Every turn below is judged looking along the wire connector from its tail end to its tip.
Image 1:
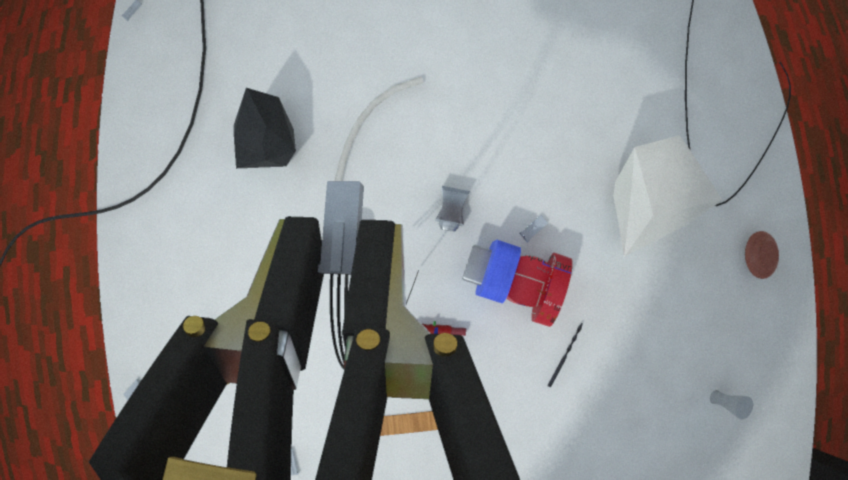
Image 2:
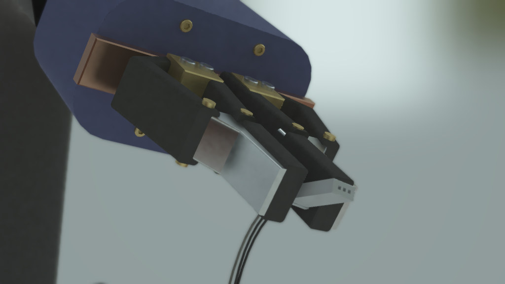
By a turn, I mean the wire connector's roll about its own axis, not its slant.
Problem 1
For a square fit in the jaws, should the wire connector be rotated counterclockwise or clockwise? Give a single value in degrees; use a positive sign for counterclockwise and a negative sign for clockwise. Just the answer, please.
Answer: -7.2
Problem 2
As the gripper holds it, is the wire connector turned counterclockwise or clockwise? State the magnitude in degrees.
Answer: 7.2 degrees counterclockwise
